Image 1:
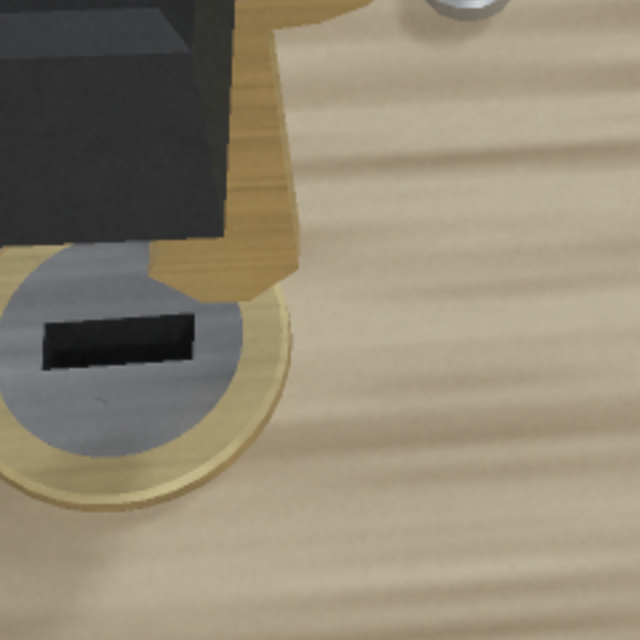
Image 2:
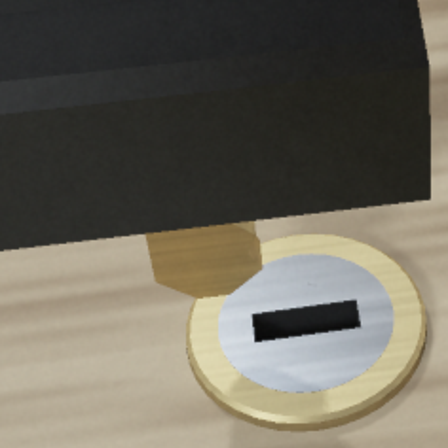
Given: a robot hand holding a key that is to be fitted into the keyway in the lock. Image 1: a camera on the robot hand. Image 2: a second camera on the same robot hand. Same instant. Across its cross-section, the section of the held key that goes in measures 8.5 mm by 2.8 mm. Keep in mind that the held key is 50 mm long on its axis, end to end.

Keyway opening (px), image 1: [118, 341]
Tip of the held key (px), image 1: [228, 281]
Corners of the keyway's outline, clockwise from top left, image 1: [44, 323], [194, 313], [193, 360], [41, 371]
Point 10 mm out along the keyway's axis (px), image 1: [92, 261]
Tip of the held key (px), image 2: [212, 282]
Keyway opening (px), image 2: [306, 321]
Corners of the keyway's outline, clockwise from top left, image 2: [251, 314], [356, 299], [361, 327], [254, 343]
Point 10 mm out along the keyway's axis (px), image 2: [298, 241]
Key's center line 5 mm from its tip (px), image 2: [206, 246]
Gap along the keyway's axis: 6.5 mm
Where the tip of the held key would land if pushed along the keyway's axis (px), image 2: [220, 333]
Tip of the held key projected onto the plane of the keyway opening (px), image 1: [240, 333]
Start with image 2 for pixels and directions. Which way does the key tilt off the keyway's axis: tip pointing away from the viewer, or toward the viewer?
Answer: Away
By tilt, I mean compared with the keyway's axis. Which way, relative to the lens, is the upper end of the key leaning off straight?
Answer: Toward the lens
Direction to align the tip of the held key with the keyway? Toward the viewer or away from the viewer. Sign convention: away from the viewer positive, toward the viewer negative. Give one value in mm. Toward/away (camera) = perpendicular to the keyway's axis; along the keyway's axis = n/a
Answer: 0.0
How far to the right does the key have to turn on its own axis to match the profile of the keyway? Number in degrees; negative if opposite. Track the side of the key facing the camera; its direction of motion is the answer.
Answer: 1
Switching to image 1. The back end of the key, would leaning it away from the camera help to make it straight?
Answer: No
